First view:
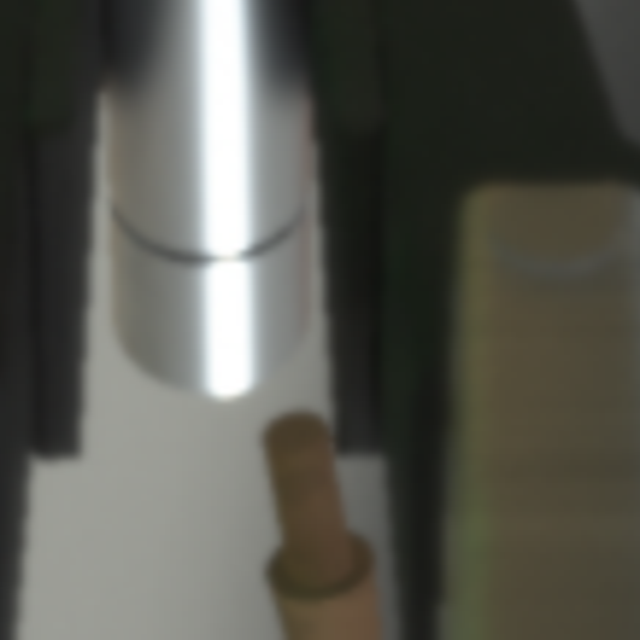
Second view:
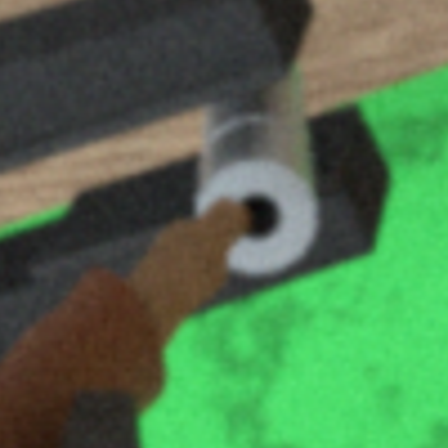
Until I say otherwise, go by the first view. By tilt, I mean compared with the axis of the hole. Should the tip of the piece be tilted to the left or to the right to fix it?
The tip should be tilted to the right.
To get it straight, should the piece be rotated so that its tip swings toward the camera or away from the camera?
Toward the camera
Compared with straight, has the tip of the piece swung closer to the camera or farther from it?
farther
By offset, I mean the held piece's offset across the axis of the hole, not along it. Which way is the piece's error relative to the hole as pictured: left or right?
Right
